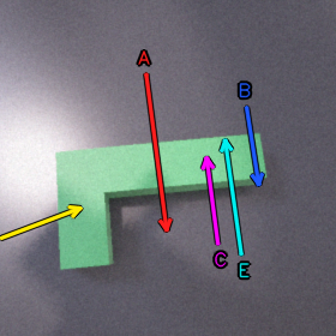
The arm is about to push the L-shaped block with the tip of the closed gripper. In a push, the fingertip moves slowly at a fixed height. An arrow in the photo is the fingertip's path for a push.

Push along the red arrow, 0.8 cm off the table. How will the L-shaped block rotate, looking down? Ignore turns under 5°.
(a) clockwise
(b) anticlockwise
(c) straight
a
